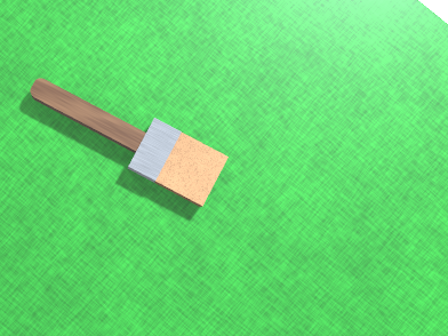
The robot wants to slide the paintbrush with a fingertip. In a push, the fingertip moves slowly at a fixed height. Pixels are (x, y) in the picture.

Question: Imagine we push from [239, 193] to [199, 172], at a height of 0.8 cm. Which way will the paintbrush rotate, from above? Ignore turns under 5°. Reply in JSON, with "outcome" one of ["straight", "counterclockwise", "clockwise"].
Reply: {"outcome": "straight"}
